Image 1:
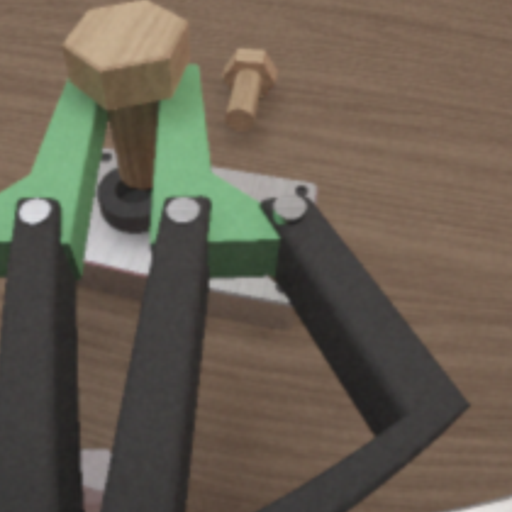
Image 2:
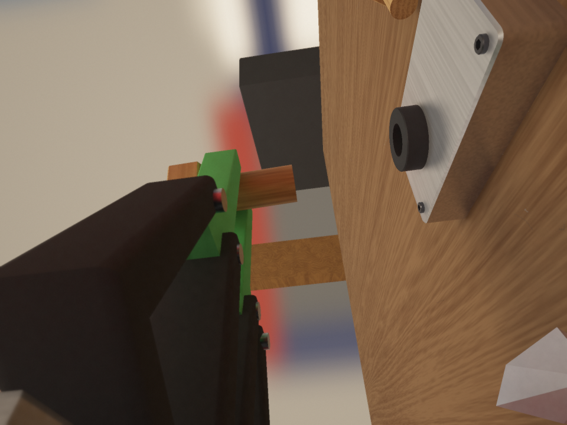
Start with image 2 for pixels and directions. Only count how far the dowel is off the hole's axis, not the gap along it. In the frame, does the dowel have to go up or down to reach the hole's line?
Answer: It has to go up in the frame.
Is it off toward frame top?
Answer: No
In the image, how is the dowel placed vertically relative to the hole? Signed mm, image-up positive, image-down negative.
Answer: -10.2 mm
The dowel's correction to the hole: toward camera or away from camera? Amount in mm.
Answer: Away from camera, 32.5 mm.
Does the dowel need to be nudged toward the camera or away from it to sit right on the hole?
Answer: Away from it
